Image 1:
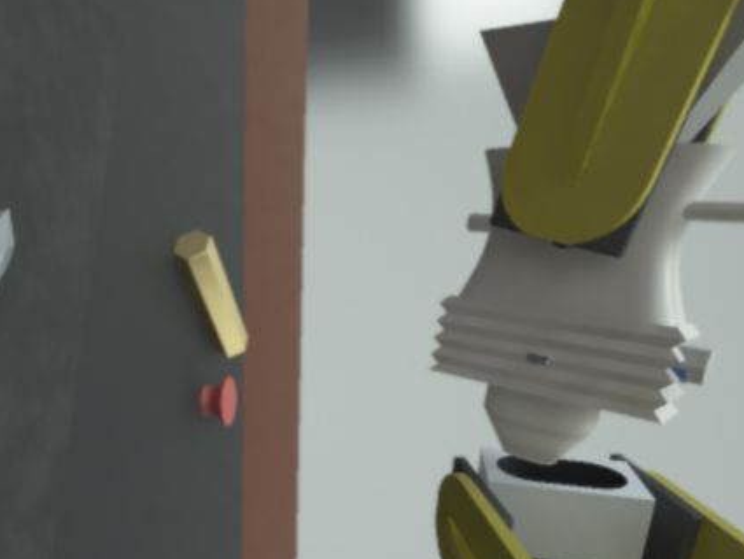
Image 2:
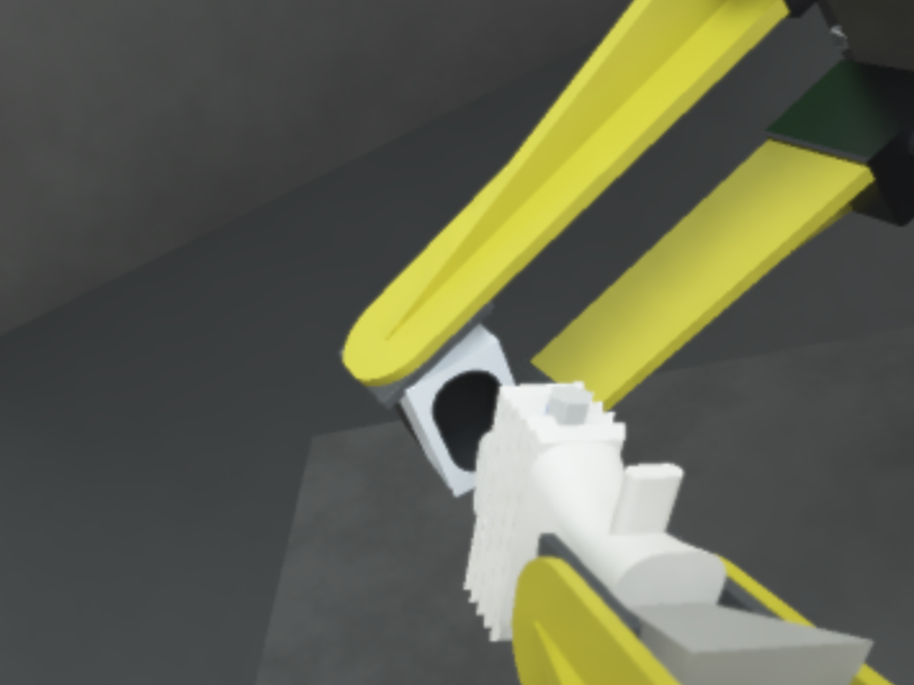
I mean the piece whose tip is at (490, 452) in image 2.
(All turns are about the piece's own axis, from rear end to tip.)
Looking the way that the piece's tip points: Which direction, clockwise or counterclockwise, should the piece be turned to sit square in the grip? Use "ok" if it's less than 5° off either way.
ok
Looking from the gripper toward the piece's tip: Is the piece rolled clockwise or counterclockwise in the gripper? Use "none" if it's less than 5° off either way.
none
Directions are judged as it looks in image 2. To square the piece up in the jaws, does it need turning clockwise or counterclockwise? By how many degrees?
0°
